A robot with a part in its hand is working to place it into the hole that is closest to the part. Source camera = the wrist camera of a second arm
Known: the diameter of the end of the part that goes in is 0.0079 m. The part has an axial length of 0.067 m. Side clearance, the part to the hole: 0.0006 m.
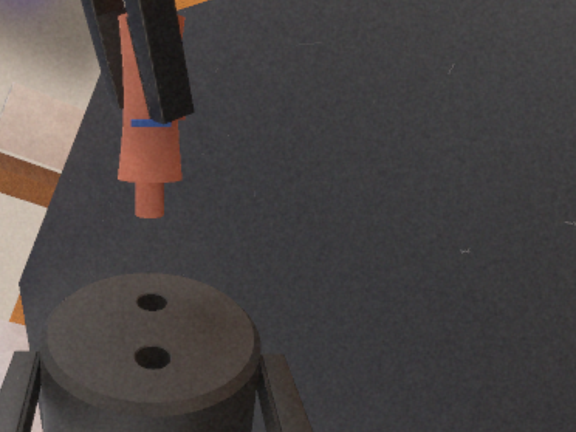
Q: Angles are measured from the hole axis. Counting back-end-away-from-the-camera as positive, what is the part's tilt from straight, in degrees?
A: 15 degrees
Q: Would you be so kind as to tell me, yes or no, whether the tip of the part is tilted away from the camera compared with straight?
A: No
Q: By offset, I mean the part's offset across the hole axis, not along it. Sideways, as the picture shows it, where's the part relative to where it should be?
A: Too far left
